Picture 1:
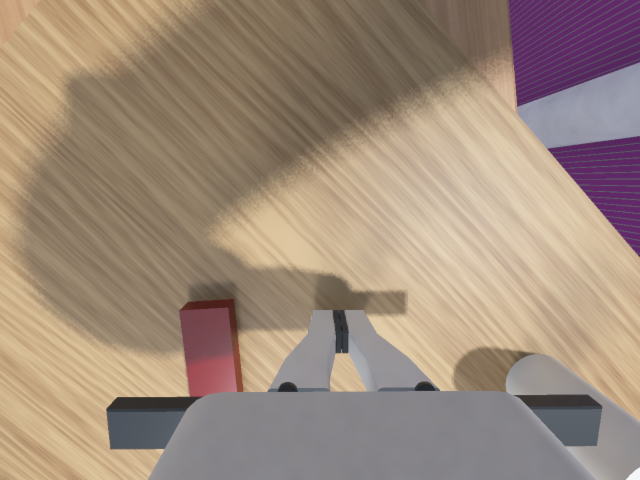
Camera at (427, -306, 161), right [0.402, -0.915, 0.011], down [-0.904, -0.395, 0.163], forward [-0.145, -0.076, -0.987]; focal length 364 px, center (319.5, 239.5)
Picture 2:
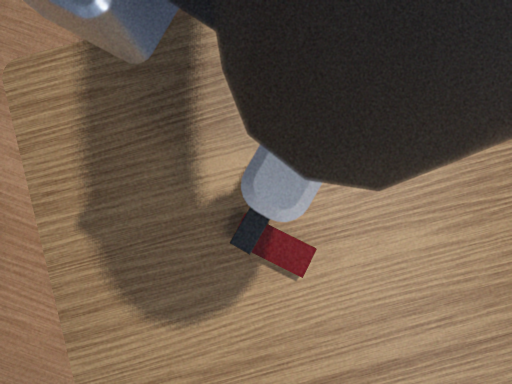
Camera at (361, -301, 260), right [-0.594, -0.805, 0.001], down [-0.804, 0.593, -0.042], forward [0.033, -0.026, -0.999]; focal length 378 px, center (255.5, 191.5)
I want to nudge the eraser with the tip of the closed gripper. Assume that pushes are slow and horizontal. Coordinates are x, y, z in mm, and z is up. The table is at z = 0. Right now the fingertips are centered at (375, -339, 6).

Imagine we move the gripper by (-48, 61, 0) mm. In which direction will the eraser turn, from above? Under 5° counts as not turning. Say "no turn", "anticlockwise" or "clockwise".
anticlockwise

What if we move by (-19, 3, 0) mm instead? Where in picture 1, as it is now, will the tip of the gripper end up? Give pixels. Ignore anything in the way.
(315, 353)
